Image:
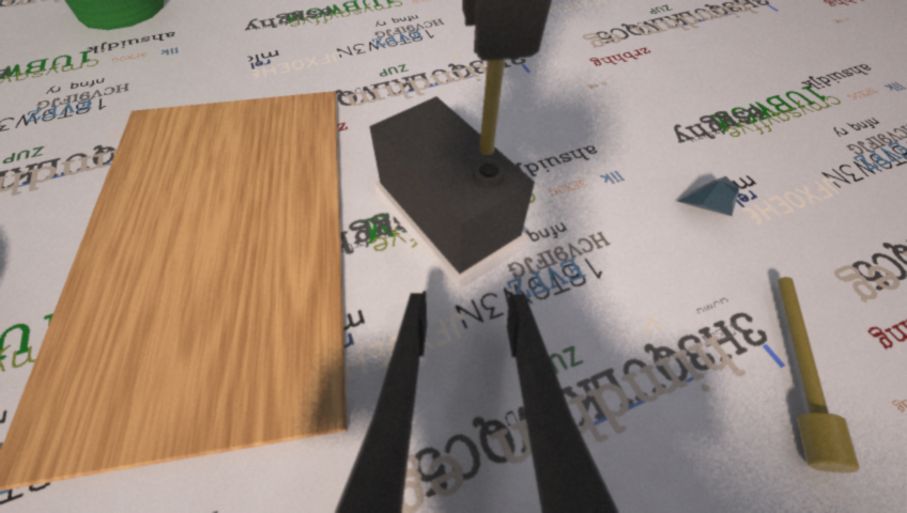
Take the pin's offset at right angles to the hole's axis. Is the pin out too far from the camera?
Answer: Yes
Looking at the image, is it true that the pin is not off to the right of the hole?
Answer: Yes
